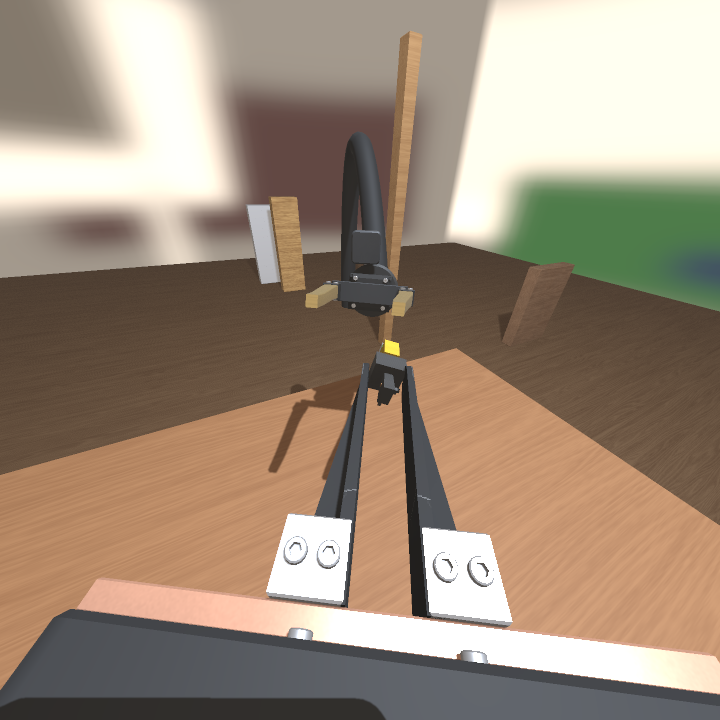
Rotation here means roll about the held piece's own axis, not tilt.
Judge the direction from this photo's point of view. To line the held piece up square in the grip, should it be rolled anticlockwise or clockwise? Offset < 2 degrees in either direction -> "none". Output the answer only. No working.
Anticlockwise
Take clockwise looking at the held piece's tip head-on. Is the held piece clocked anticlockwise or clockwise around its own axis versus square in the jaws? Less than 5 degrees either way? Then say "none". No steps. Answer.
Anticlockwise
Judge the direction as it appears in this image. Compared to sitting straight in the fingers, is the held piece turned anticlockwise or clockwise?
Clockwise
